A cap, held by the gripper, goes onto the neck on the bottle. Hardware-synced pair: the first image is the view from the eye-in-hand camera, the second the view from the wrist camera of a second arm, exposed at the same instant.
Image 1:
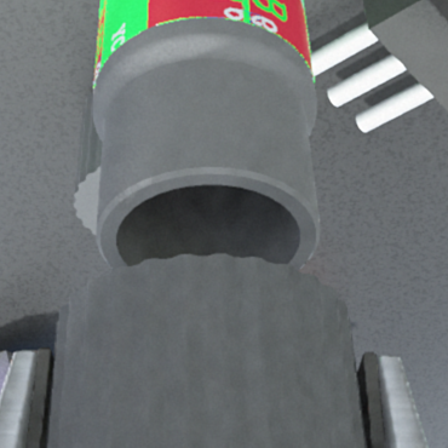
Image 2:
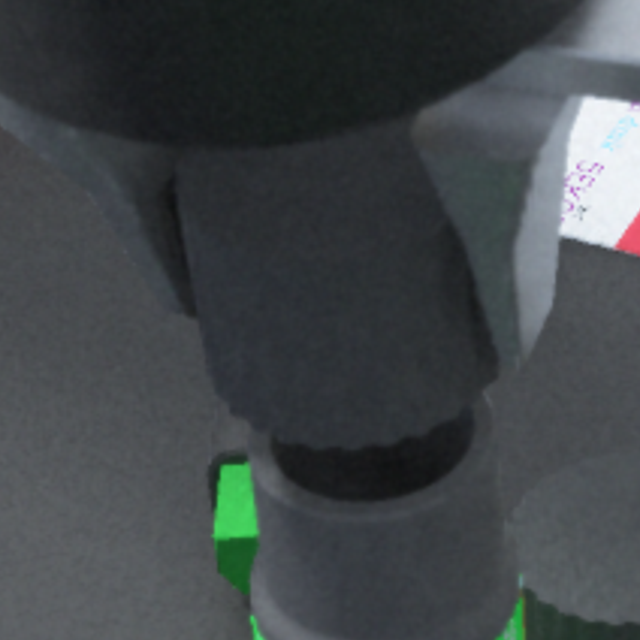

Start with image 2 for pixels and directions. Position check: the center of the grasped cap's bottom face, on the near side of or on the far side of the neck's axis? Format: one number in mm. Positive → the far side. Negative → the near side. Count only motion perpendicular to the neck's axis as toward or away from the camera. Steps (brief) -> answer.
Image 2: leading end at (360,339), neck at (373,430)
Image 1: leading end at (203,329), neck at (208,242)
Let g be the gap along the axis, d the offset away from image 2's camera, and s the offset to the right in image 2
s ≈ -0.5 mm
In image 2 it looks 10.6 mm out along the axis: 0.75 g + 0.66 d = 10.6
In image 1 it looks 10.5 mm out along the axis: 0.82 g - 0.52 d - 0.24 s = 10.5
Solving: g = 13.3 mm, d = 1.0 mm
Answer: 1.0
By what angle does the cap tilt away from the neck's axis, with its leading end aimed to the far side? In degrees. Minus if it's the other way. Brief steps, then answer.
If it were straight, the cap would be seen about 51° from end-on
It's seen about 48° from end-on
Its back end leans 51 - 48 = 3° to the near side, so its leading end points to the far side
Answer: 3
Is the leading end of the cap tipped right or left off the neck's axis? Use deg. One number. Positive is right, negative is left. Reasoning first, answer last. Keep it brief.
Leading end at (360,339)
20 mm back along its center line: (343,208)
If it were straight, that would be at (347,201)
The difference has a component of 4.9 px left
At about 8.98 px/mm, that's 4.9 / 8.98 = 0.5 mm
Its back end leans asin(0.5 / 20) = 1° that way, so its leading end points right
Answer: 1
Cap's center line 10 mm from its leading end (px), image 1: (205,409)
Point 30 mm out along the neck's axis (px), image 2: (355,229)
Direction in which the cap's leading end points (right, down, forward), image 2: [0.02, 0.83, 0.56]
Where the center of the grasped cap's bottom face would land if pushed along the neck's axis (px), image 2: (368,425)
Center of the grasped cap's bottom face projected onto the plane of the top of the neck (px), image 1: (201,239)
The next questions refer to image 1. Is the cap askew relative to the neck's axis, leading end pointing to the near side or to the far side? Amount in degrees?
Near side, 3°
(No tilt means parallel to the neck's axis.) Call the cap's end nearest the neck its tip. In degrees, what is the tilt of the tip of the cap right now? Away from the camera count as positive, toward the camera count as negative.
-3°
